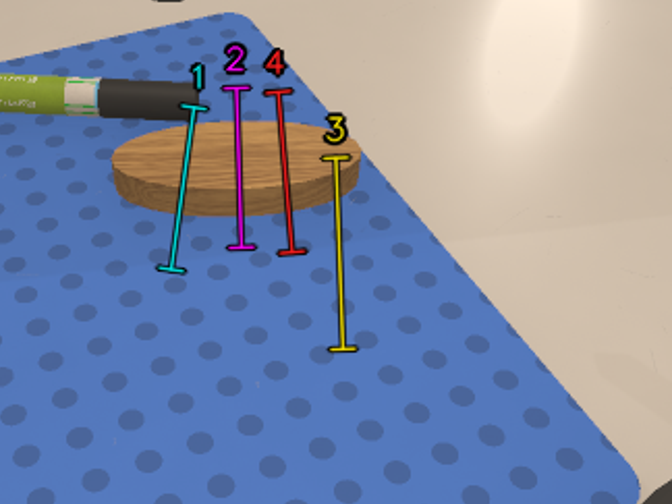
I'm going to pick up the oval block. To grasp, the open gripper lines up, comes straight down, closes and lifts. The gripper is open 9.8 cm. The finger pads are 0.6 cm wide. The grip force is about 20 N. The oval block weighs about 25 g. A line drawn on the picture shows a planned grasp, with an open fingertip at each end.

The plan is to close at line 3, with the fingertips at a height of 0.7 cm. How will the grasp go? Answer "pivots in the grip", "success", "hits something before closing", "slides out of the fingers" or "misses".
hits something before closing
